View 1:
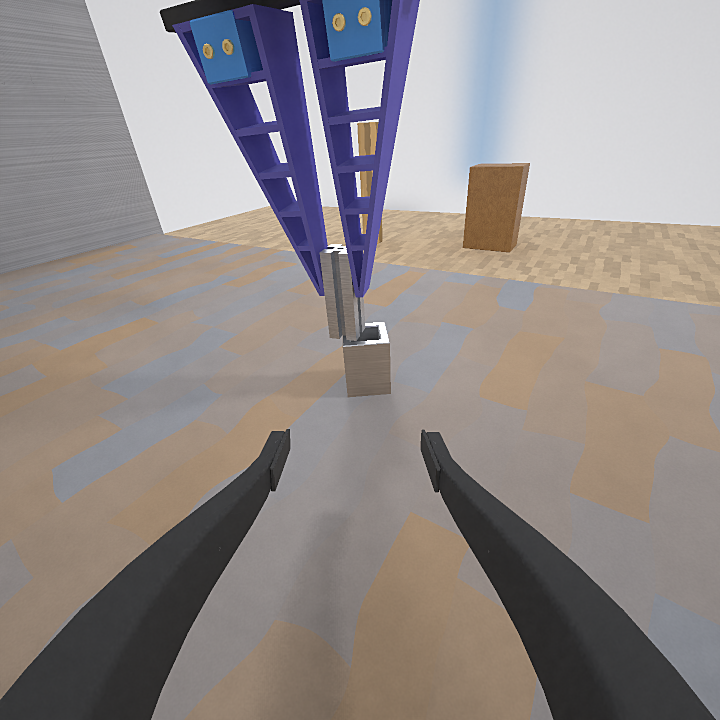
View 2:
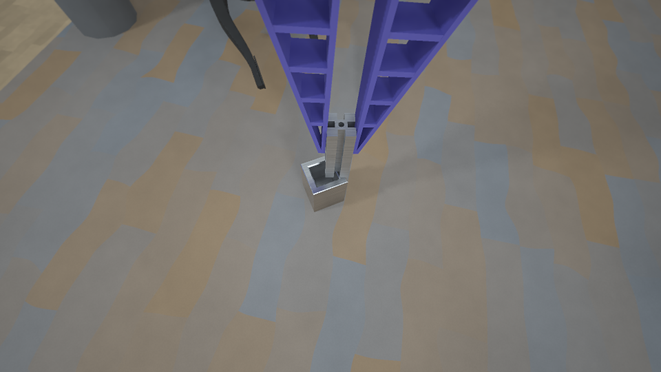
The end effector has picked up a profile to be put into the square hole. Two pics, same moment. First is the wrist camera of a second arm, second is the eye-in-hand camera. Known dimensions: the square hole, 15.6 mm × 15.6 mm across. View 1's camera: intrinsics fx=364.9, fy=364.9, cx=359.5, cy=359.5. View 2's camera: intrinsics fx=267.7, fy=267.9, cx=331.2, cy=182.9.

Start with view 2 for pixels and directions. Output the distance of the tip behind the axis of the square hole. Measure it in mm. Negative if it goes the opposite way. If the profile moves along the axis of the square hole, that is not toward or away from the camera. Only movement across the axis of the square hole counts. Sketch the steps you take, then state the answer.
View 2: tip at [336, 167], square hole at [323, 172]
View 1: tip at [347, 332], square hole at [364, 333]
Let g be the gap along the axis, d the offset away from view 2's camera, and s the offset to the right in view 2
s ≈ 8.0 mm
In view 2 it looks 3.9 mm out along the axis: 0.47 g + 0.88 d - 0.04 s = 3.9
In view 1 it looks 0.8 mm out along the axis: 0.88 g - 0.43 d + 0.2 s = 0.8
Solving: g = 1.1 mm, d = 4.2 mm
Final answer: 4.2
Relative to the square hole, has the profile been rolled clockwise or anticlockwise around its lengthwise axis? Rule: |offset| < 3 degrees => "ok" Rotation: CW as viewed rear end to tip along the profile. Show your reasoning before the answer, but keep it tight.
Across its tip, its midline runs from [325, 167] to [347, 167]
Matched to the square hole, that would run from [325, 170] to [346, 163]
So it's rolled about 22° clockwise
Final answer: Clockwise
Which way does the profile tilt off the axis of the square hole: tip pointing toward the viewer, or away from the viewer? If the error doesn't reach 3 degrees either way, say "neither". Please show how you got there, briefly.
If it were straight, the profile would be seen about 29° from end-on
It's seen about 29° from end-on
Its rear end leans 29 - 29 = 0°
Final answer: neither
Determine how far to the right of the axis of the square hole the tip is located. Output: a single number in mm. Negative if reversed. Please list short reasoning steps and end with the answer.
Tip at [336, 167], square hole at [323, 172]
Gap along the axis ≈ 1.1 mm
Pushed straight in, it lands at [336, 168]
Its miss has a component of 12.0 px to the right
Scale that way ≈ 1.5 px/mm
Offset = 12.0 / 1.5 = 8.0 mm
Final answer: 8.0
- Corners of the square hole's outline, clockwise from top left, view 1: [350, 327], [377, 325], [380, 339], [350, 341]
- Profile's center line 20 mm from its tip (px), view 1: [344, 298]
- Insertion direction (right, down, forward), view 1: [0.06, 0.84, 0.53]
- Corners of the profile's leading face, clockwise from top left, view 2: [324, 157], [346, 157], [348, 177], [325, 177]
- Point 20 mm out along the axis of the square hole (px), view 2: [324, 156]
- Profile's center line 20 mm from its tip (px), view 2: [338, 150]
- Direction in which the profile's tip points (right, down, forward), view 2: [-0.04, 0.44, 0.90]
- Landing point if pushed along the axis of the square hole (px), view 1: [348, 334]
